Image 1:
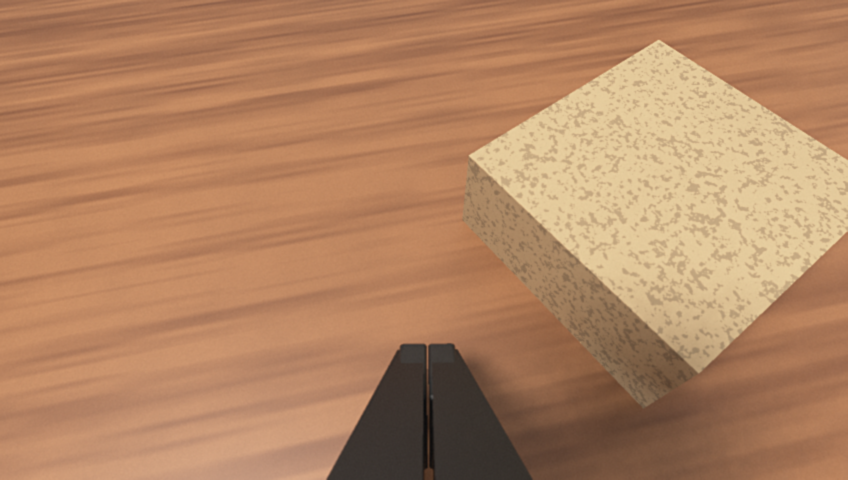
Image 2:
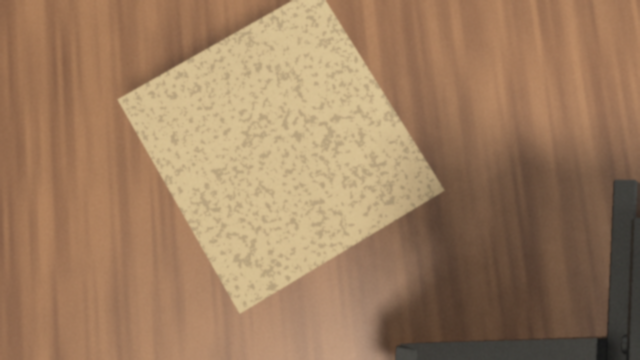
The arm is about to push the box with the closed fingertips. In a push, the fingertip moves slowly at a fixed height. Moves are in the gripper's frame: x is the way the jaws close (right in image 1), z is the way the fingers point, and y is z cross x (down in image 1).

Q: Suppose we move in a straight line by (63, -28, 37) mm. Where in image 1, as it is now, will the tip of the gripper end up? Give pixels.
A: (644, 214)

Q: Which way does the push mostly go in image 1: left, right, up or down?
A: right

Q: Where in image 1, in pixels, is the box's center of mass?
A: (651, 206)

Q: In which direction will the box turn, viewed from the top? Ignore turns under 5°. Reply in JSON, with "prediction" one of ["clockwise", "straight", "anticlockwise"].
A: {"prediction": "straight"}

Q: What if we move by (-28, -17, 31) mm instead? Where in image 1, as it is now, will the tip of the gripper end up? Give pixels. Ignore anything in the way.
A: (329, 262)

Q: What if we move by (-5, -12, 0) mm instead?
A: (405, 335)

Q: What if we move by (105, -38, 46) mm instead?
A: (779, 169)

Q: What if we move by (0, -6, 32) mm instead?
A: (426, 292)

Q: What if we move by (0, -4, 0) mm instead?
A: (427, 362)
